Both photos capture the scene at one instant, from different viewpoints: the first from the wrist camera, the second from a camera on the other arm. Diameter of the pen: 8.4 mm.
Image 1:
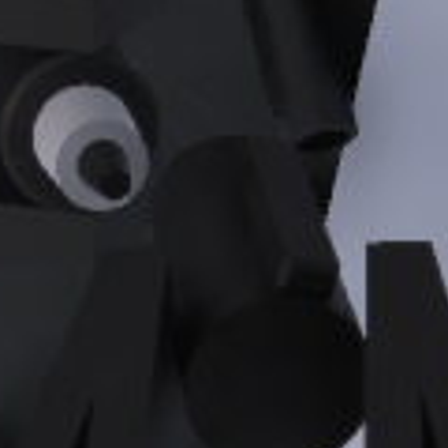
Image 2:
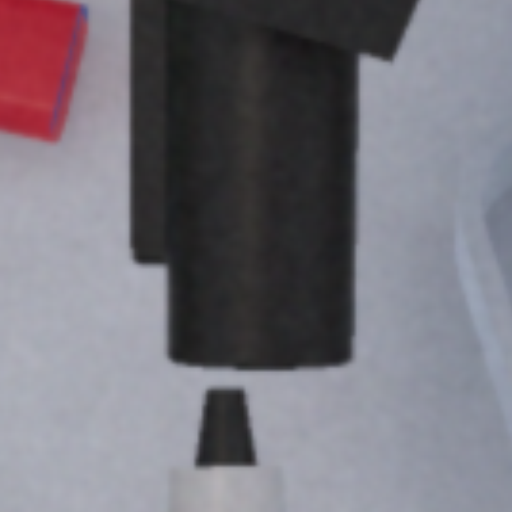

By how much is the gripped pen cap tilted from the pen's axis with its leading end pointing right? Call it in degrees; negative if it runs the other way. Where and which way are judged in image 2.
-1
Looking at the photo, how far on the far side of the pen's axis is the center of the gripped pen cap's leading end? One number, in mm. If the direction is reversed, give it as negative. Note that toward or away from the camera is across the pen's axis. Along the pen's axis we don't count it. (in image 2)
8.5
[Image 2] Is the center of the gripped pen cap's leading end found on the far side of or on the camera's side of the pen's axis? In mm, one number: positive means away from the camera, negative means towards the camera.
8.5
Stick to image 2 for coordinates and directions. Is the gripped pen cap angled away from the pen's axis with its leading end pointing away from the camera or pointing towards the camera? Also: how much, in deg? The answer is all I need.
8° away
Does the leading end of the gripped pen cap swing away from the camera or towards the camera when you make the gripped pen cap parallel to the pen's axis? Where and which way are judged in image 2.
Towards
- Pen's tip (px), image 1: (115, 185)
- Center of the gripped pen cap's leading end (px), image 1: (228, 212)
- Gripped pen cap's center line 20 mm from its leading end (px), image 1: (259, 316)
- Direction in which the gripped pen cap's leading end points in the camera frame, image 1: [-0.11, -0.49, 0.87]
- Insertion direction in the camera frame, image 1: [-0.26, -0.46, 0.85]
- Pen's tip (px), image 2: (225, 389)
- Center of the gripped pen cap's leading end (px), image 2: (260, 361)
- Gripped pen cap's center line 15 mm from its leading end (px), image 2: (262, 133)
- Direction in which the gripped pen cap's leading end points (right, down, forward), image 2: [0.00, 0.96, 0.28]
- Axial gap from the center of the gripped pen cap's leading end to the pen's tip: 2.2 mm
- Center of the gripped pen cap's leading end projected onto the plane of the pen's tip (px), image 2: (260, 394)
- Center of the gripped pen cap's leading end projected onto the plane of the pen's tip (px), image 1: (221, 203)
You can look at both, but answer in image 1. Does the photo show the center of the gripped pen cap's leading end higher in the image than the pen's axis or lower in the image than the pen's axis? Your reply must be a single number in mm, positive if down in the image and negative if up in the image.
2.2
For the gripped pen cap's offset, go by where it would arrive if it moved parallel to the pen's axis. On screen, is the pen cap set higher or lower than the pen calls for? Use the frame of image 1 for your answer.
lower
